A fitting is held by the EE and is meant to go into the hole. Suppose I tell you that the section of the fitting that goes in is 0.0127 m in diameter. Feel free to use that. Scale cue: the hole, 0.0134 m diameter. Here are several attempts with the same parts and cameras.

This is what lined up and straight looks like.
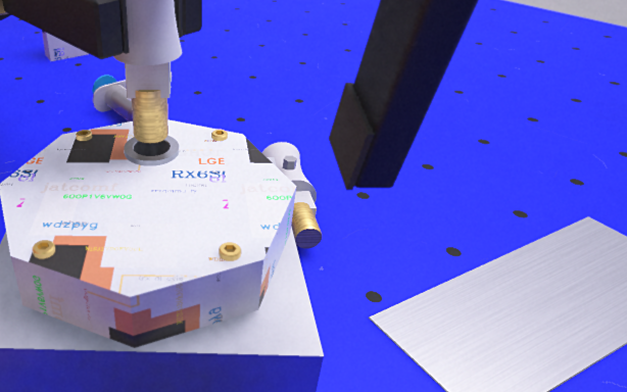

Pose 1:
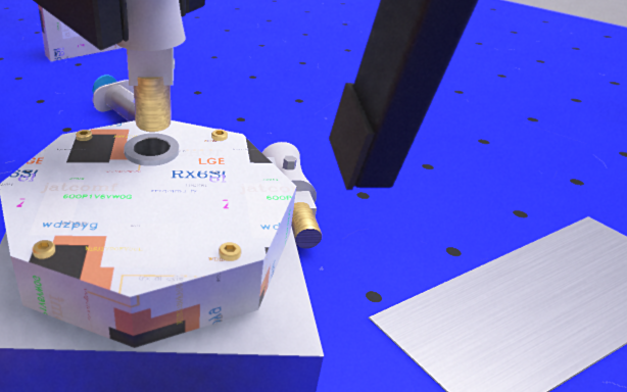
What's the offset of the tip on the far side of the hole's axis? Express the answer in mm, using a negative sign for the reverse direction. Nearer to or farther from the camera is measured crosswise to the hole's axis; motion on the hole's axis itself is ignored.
-1.4
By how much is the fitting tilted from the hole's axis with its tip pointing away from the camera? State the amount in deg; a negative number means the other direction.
0
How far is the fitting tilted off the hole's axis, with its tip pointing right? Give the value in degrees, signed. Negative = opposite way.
0
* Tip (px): (153, 123)
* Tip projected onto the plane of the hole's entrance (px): (154, 148)

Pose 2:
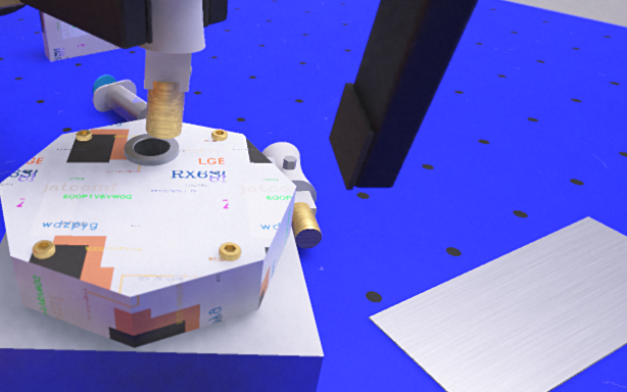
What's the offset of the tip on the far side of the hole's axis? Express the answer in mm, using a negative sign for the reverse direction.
-5.7
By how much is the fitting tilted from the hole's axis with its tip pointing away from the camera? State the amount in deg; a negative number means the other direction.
-4
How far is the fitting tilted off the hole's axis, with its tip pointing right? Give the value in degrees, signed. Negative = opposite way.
-5
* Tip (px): (163, 131)
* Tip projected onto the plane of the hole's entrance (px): (164, 154)

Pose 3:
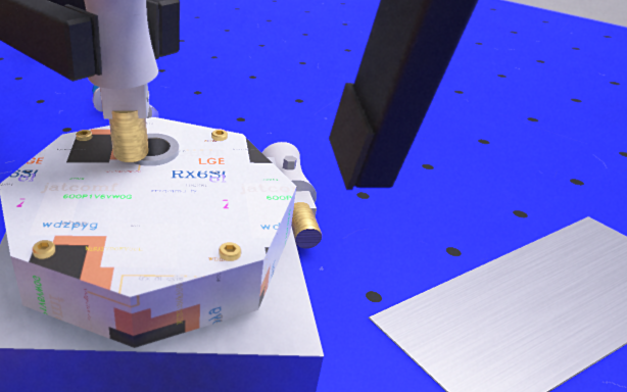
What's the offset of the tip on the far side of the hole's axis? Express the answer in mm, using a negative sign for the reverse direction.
-5.6
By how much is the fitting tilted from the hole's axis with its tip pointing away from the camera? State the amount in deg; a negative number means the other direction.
3
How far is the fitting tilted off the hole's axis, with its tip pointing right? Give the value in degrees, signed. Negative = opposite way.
1
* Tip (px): (131, 152)
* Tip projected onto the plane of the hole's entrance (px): (131, 155)

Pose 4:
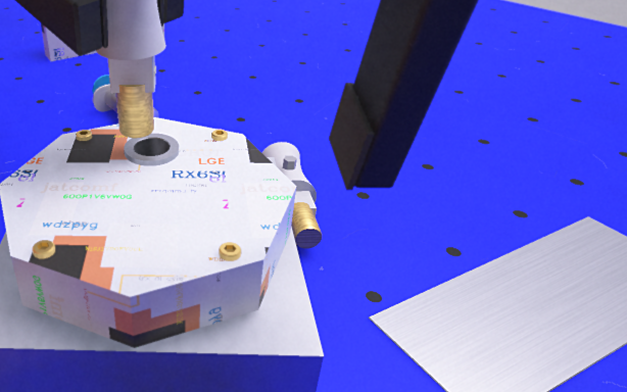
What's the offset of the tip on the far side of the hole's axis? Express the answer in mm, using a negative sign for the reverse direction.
-0.2
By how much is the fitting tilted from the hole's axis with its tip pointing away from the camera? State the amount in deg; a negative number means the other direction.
1
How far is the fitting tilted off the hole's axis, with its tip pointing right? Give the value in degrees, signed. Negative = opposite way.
1
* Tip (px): (136, 129)
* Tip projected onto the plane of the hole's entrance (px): (138, 147)

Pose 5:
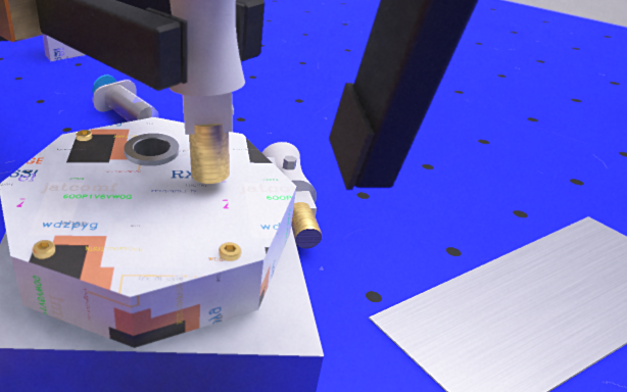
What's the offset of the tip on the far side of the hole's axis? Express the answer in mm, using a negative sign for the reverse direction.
-22.8
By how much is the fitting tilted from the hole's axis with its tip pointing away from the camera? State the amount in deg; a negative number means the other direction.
-6
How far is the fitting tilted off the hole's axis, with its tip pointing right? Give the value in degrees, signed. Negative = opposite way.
3
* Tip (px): (210, 175)
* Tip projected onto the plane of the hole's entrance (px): (210, 180)

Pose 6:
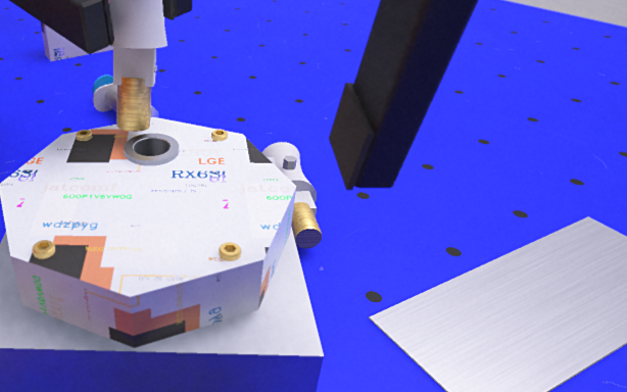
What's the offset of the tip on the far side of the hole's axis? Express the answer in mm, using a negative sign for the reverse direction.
9.8
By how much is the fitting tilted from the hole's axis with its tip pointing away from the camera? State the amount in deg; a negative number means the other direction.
-11
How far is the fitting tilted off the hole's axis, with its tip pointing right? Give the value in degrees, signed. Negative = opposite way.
-5
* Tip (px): (133, 126)
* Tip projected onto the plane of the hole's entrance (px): (134, 134)

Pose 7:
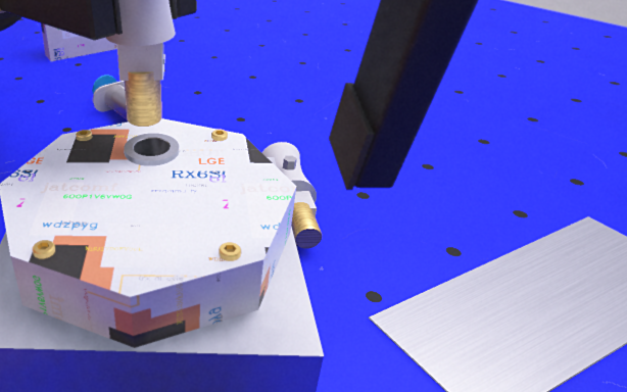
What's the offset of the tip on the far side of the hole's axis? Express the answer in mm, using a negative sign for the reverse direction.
1.4
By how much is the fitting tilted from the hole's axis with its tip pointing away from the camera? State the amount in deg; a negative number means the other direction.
0
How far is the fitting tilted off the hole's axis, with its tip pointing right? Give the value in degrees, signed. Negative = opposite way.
0
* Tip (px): (144, 118)
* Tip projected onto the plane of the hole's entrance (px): (145, 144)
